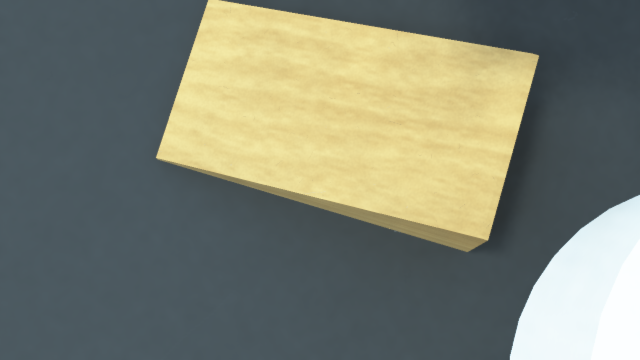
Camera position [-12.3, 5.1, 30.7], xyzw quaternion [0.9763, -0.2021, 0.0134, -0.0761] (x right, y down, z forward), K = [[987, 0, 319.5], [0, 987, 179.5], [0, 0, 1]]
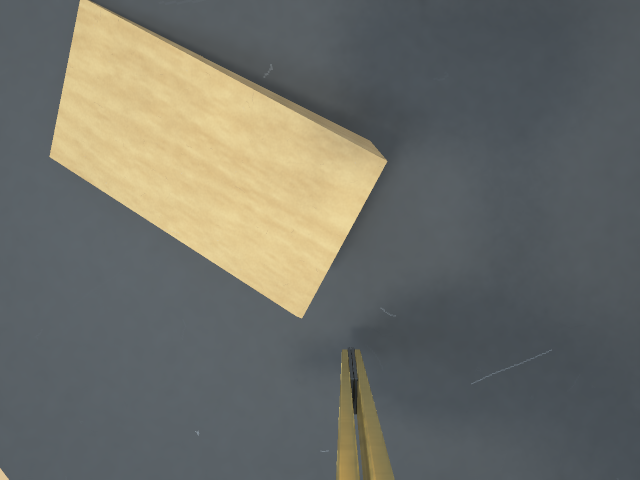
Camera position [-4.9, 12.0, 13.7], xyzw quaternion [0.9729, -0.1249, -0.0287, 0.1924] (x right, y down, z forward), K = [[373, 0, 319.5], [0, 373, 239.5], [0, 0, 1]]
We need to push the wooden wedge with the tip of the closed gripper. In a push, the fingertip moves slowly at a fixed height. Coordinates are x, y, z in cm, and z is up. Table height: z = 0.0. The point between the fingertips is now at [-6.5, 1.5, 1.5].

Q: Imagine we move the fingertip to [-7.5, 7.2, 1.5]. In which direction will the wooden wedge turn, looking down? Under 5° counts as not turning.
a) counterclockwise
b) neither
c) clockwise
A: b
